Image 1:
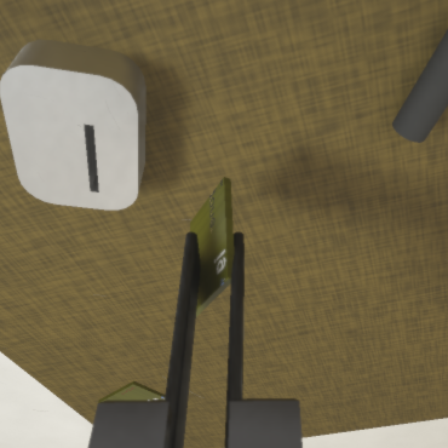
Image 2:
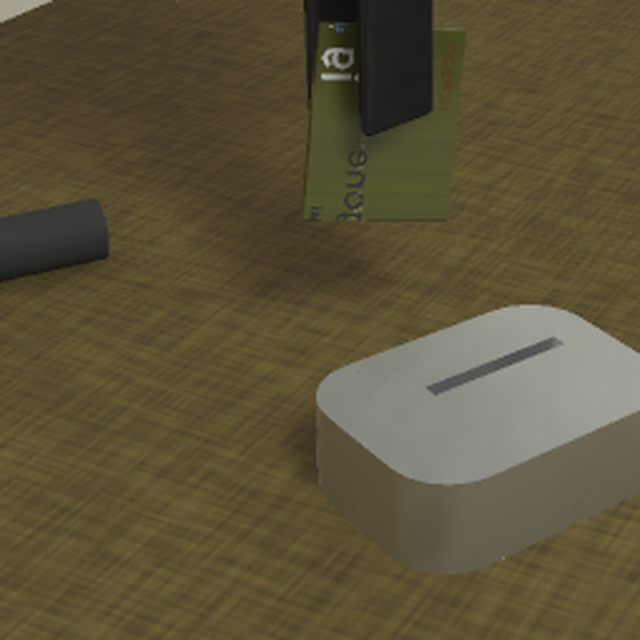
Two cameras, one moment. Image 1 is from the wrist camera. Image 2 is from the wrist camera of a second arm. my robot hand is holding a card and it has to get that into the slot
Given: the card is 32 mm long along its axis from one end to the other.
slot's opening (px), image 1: (91, 160)
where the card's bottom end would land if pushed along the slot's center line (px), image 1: (211, 180)
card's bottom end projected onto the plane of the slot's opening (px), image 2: (375, 271)
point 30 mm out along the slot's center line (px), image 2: (500, 183)
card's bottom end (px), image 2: (374, 219)
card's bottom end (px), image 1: (209, 201)
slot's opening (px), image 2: (496, 364)
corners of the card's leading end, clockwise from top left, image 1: (223, 176), (230, 178), (196, 223), (190, 221)
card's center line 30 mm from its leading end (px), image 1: (210, 292)
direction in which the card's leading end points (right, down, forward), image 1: [-0.08, -0.84, 0.53]
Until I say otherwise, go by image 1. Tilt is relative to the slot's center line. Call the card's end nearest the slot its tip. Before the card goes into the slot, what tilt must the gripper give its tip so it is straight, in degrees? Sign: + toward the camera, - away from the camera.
-10°
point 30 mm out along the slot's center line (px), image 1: (65, 232)
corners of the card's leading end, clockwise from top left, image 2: (300, 217), (442, 218), (446, 222), (303, 220)
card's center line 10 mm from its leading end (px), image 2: (380, 160)
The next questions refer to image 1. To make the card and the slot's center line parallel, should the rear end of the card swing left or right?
left
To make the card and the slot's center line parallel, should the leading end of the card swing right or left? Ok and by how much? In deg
right, 7°
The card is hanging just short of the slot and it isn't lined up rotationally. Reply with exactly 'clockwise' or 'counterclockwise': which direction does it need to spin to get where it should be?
counterclockwise
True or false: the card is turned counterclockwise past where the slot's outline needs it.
False
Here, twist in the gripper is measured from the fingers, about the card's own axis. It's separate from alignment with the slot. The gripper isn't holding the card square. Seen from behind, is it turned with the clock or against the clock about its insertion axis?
It's turned with the clock.
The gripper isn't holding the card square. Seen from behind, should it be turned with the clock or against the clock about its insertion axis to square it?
It should be turned against the clock.
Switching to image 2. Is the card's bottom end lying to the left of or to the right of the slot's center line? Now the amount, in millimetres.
left, 19.1 mm
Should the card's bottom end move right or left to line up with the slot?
right
